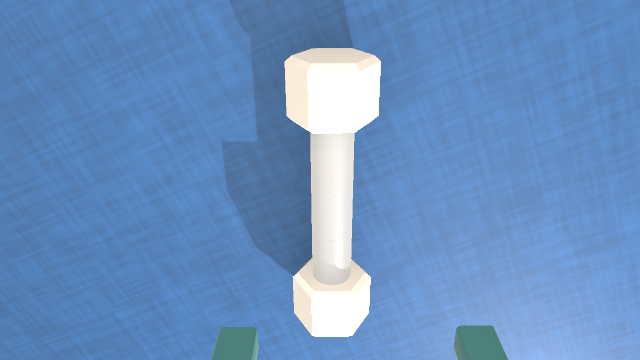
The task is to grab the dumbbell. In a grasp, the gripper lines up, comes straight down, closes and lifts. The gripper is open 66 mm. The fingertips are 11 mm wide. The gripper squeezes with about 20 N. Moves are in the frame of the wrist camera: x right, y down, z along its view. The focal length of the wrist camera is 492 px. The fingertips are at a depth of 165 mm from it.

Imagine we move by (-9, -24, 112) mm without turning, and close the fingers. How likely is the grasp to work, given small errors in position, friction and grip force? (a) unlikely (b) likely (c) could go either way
a

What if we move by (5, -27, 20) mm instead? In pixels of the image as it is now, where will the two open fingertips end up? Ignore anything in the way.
(277, 249) and (452, 248)

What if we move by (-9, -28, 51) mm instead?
(251, 238) and (401, 236)
